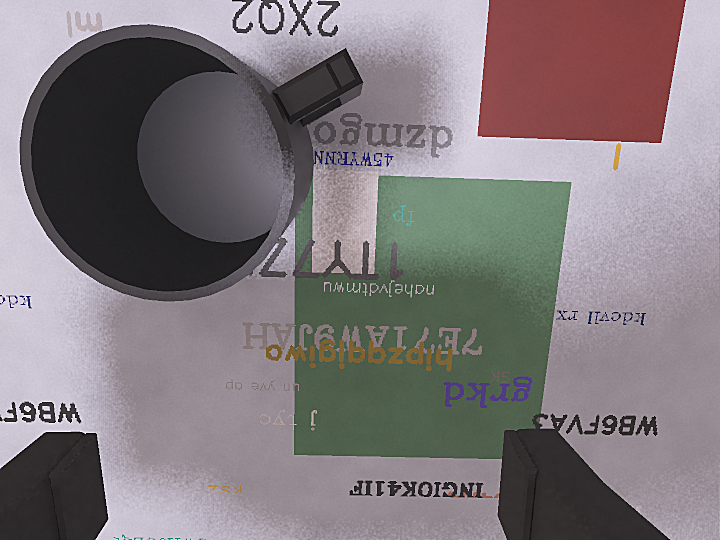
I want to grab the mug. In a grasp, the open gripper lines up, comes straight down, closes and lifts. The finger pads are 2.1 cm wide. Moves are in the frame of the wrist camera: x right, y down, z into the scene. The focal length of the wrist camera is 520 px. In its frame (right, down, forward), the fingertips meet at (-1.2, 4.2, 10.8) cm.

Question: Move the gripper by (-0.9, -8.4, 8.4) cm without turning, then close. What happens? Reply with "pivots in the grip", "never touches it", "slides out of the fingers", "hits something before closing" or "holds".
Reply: holds

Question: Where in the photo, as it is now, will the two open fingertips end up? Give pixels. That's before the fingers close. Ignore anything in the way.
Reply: (191, 158) and (413, 158)
